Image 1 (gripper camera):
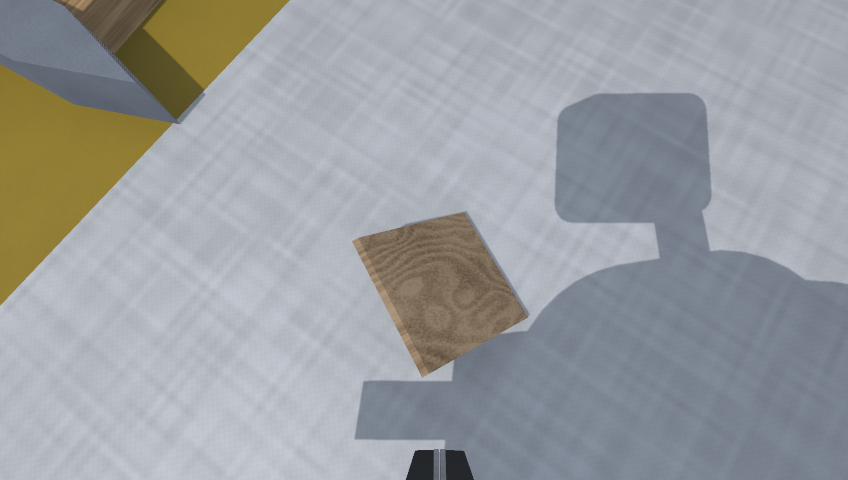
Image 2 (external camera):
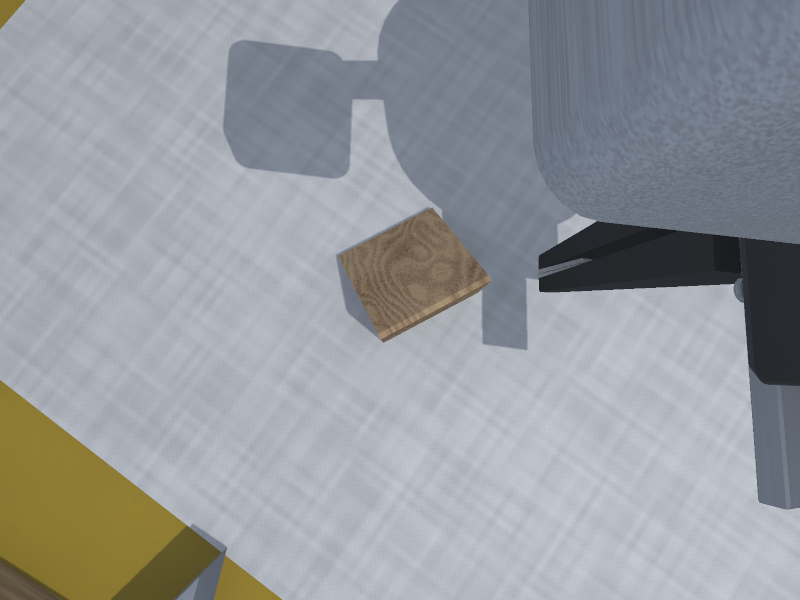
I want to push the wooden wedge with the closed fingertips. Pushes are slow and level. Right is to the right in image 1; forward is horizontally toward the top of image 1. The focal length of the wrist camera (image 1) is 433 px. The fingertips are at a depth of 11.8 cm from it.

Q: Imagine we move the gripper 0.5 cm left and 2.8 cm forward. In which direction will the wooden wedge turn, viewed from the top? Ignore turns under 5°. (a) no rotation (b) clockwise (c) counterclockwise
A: b

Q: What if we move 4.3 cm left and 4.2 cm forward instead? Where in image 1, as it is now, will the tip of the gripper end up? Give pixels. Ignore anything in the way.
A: (296, 301)

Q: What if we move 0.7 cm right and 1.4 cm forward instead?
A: (462, 402)

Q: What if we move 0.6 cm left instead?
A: (418, 456)

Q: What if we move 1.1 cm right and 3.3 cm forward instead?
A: (474, 331)

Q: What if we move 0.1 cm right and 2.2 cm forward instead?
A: (443, 371)
